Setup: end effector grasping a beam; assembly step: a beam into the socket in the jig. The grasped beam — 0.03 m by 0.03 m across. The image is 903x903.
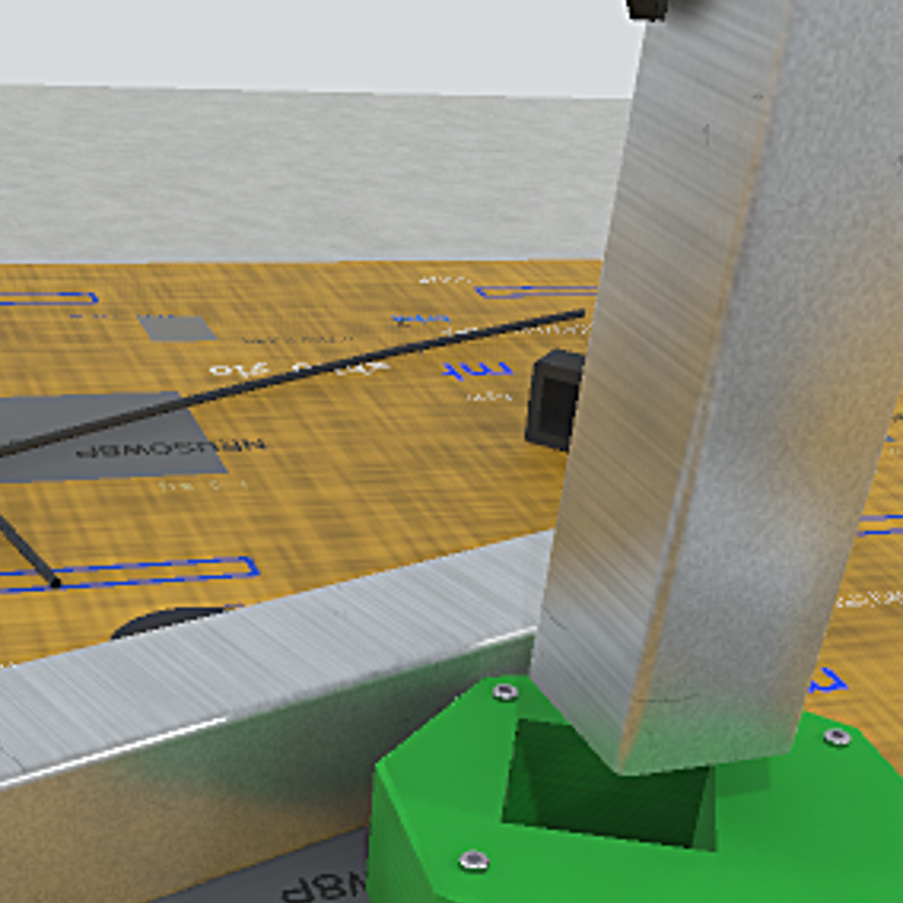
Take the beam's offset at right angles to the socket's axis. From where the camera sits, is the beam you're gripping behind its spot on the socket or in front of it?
Behind

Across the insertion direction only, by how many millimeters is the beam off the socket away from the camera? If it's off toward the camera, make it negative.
+2.6 mm

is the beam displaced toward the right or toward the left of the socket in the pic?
toward the right

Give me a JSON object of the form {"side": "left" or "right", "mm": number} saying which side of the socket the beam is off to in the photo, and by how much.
{"side": "right", "mm": 4.7}

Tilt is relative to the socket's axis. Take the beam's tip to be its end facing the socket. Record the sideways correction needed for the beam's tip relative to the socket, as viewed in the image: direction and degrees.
Right, 2°

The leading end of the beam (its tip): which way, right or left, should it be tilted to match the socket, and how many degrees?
Right, 2°

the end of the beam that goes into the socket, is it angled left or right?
left

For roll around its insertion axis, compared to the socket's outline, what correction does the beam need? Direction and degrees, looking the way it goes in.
Clockwise 31°

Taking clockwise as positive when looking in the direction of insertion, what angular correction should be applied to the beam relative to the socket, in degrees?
31°

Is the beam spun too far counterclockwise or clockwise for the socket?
Counterclockwise
